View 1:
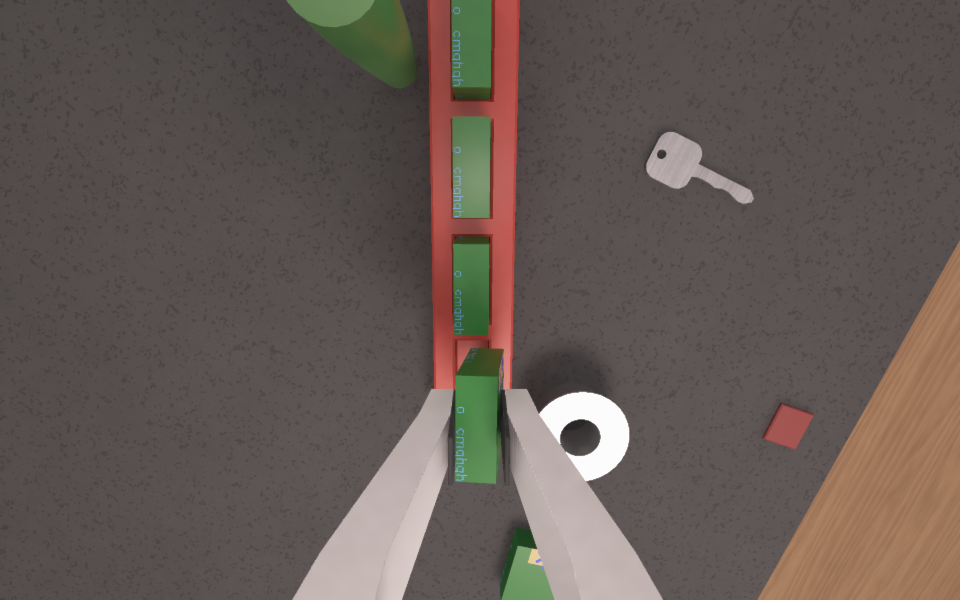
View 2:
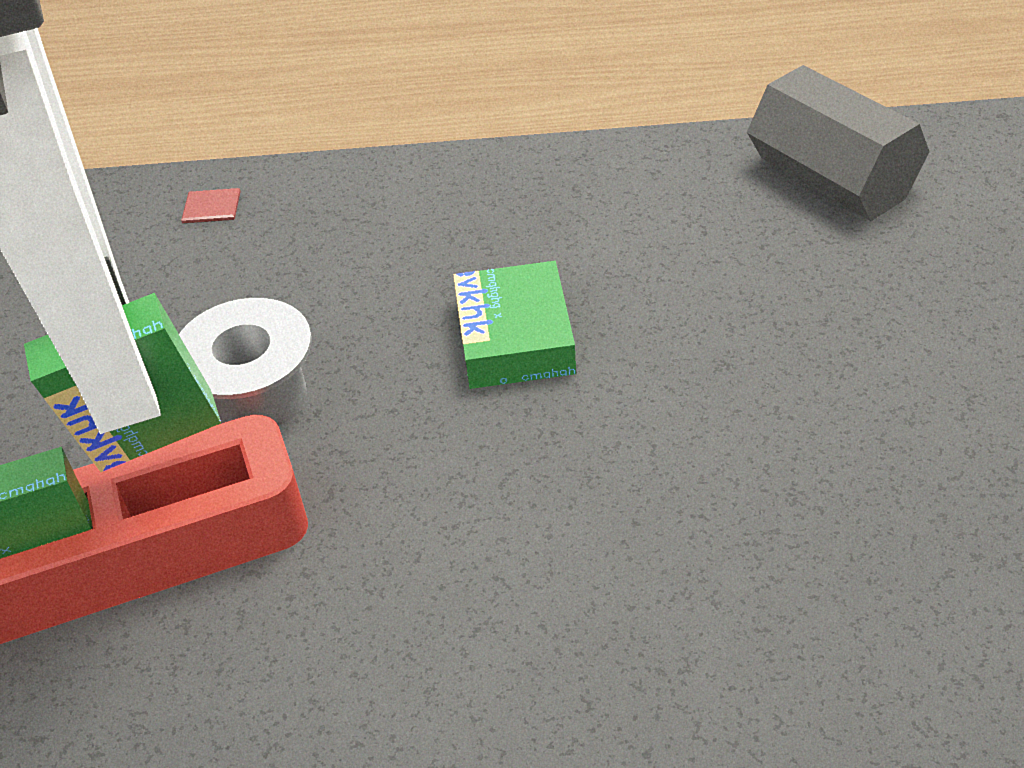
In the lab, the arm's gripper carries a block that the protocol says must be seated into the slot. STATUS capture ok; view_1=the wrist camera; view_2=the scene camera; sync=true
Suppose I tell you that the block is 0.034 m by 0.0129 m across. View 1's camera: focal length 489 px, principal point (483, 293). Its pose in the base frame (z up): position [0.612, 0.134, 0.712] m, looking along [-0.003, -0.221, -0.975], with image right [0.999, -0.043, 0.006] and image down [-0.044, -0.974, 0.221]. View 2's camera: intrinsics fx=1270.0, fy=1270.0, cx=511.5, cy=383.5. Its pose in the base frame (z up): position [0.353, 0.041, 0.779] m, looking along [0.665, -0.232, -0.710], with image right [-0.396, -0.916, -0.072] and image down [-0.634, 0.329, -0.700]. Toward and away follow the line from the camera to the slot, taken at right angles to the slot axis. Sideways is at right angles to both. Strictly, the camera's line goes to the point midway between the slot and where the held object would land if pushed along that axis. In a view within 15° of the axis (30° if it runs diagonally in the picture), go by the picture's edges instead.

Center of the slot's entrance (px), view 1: (471, 381)
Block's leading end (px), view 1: (487, 390)
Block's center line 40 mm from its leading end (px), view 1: (476, 428)
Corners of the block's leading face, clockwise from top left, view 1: (471, 347), (504, 348), (502, 433), (470, 432)
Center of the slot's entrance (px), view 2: (181, 478)
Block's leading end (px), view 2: (156, 430)
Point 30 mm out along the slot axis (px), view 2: (151, 403)
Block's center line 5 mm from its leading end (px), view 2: (149, 419)
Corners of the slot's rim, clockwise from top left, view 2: (114, 480), (238, 441), (249, 476), (121, 517)
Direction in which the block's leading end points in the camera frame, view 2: [0.16, 0.59, 0.79]
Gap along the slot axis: 14.4 mm
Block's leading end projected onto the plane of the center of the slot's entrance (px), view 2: (170, 465)
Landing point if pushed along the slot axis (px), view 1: (486, 376)
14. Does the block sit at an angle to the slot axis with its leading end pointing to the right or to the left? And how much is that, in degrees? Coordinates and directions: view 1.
Right, 6 degrees
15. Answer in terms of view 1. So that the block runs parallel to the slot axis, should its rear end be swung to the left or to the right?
Right
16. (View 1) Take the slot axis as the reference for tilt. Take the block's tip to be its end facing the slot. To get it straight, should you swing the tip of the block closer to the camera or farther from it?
closer
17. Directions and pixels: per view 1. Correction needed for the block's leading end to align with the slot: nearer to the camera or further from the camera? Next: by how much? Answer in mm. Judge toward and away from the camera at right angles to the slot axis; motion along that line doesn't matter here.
Further, 2.0 mm
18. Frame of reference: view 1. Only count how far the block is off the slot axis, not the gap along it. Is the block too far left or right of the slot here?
right
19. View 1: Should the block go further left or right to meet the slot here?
left
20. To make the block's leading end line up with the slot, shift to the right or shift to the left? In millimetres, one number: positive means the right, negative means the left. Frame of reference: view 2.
1.4
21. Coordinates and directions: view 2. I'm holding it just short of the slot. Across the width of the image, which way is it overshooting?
To the left.
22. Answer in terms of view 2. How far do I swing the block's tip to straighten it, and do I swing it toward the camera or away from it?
5°, toward the camera
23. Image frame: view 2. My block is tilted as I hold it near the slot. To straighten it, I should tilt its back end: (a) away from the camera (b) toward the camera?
a
